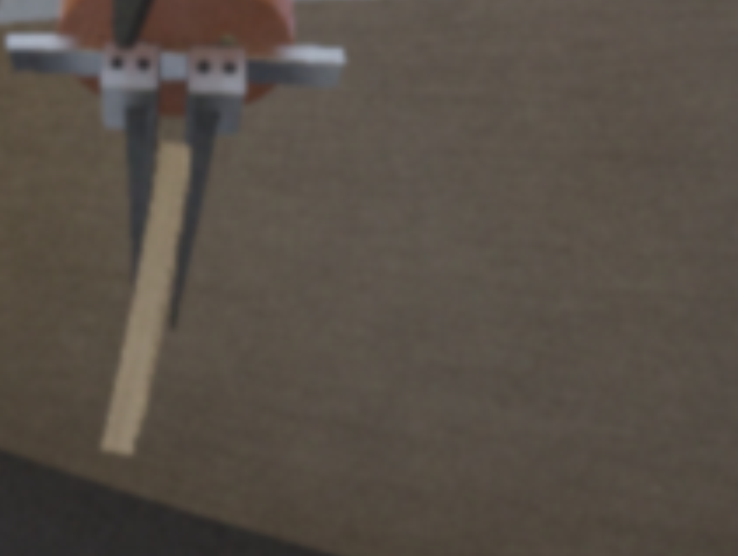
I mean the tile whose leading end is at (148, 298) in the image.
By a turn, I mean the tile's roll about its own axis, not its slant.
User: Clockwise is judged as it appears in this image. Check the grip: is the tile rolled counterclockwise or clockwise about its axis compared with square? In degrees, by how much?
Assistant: clockwise, 5.7 degrees
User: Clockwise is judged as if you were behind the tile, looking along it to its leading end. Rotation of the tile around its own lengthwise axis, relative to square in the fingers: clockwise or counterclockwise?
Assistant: counterclockwise
